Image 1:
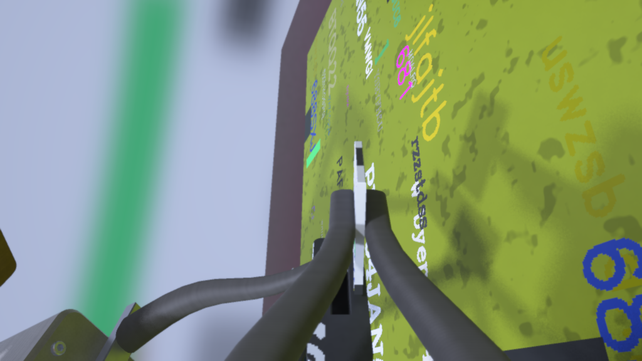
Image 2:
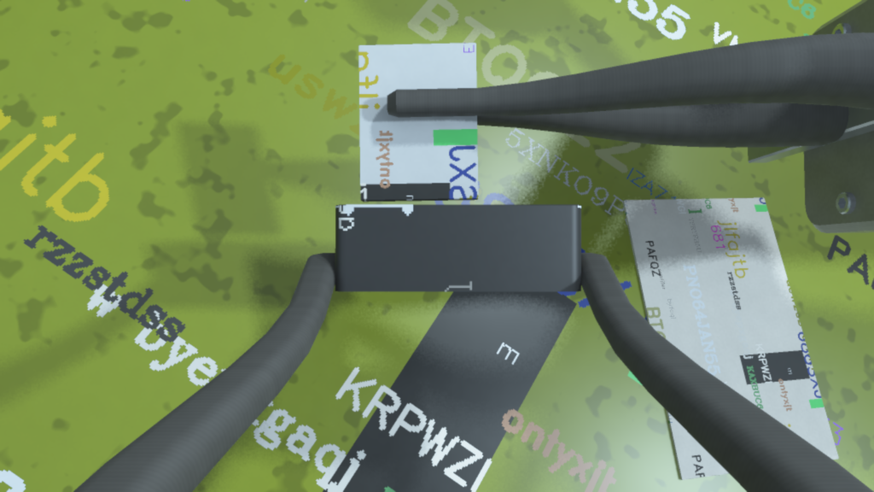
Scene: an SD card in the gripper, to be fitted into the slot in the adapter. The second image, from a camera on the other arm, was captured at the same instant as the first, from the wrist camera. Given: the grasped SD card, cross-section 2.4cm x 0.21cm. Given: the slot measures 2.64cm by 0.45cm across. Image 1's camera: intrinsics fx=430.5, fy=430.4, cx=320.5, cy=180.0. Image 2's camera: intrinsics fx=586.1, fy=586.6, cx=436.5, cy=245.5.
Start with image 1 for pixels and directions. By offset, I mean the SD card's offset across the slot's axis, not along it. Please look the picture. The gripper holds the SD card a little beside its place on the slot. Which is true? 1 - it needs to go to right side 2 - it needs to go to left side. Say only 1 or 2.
2
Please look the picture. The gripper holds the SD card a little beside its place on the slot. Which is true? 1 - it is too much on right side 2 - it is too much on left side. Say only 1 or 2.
1
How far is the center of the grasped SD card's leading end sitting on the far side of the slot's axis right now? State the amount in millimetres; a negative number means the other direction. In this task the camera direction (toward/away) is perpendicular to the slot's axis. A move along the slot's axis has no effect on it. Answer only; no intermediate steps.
3
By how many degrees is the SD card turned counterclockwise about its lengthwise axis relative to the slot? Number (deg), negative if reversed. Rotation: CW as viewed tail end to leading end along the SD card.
-1
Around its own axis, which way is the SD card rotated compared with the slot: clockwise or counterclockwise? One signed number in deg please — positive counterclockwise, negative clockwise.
-1
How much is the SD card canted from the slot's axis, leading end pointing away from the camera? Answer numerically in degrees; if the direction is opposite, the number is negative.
-1
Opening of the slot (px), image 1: [340, 277]
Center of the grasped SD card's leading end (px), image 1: [357, 264]
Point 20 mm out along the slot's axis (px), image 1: [340, 215]
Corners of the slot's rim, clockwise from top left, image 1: [331, 247], [346, 247], [350, 313], [331, 313]
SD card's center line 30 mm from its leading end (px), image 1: [359, 167]
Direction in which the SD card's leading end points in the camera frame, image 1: [0.02, 0.89, 0.46]
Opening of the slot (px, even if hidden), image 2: [434, 207]
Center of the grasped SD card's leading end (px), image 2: [419, 200]
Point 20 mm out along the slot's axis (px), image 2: [434, 106]
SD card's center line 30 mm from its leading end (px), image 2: [417, 55]
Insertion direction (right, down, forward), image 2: [0.00, 1.00, -0.01]
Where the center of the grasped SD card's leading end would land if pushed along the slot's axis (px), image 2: [419, 209]
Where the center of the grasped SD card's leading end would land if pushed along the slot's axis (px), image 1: [357, 270]
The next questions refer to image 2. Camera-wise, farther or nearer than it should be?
Farther
